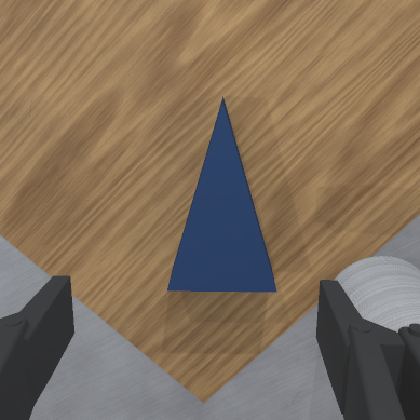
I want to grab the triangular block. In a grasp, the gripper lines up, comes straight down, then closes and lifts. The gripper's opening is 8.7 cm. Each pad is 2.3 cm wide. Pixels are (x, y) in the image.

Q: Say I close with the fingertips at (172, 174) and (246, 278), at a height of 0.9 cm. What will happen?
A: A finger hits the triangular block on the way in.
